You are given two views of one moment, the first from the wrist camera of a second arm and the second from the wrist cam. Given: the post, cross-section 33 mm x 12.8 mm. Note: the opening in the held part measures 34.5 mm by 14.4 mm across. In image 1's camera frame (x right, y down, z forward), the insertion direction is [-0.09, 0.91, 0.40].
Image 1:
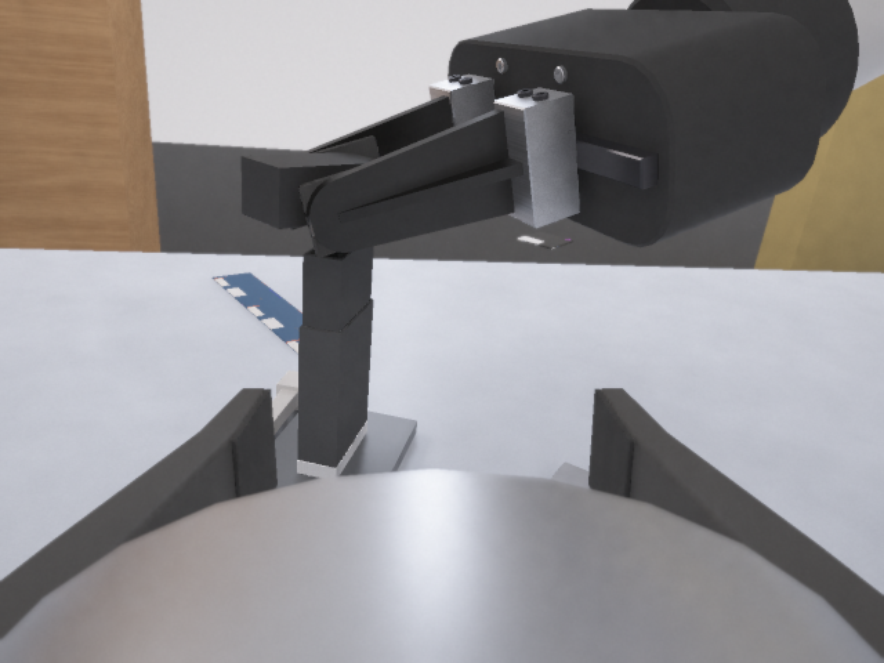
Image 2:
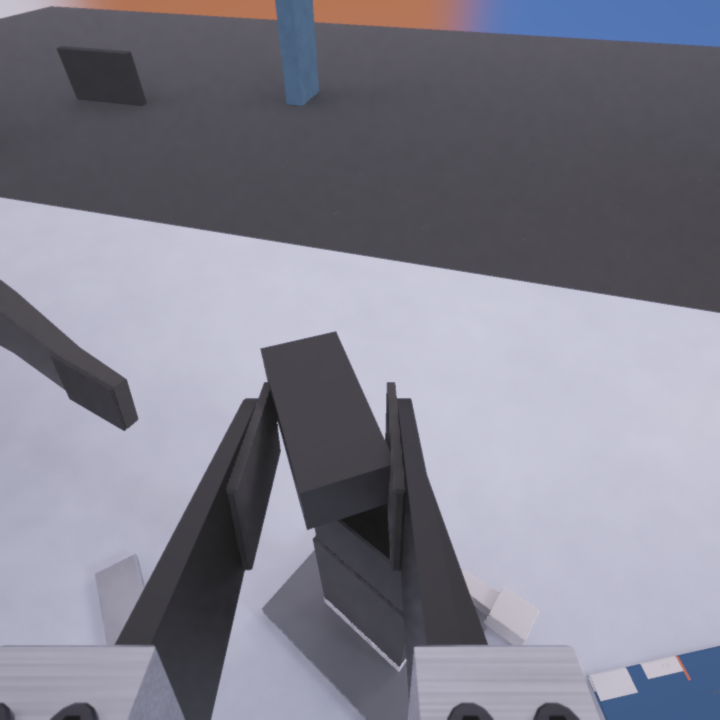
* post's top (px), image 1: (340, 244)
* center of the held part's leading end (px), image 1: (315, 215)
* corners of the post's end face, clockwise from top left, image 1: (302, 254), (340, 229), (374, 234), (341, 260)
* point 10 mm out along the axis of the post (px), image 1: (341, 214)
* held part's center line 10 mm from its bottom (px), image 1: (316, 182)
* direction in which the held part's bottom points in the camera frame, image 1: [-0.10, 0.92, 0.38]
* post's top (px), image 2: (376, 518)
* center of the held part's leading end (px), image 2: (324, 442)
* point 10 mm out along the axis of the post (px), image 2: (376, 498)
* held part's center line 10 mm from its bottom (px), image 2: (322, 418)
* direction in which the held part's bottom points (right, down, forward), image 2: [-0.02, 0.68, 0.73]
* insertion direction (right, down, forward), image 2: [0.00, 0.70, 0.72]
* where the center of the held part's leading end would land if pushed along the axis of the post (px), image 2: (328, 471)
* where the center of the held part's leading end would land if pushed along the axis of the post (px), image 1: (315, 257)
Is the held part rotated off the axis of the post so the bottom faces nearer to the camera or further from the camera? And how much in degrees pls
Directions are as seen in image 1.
nearer, 1 degree
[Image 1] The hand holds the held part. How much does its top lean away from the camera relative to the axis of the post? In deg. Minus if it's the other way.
1
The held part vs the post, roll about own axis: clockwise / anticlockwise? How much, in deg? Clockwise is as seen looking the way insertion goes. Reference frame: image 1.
clockwise, 31 degrees
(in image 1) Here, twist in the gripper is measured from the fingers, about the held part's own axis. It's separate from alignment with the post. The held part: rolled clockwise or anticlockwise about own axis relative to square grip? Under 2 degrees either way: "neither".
anticlockwise
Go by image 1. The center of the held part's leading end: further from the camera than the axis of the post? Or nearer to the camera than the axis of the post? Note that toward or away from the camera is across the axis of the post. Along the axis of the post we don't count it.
nearer
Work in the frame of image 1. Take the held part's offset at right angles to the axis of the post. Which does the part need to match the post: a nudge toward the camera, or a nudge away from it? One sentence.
It needs a nudge away from the camera.
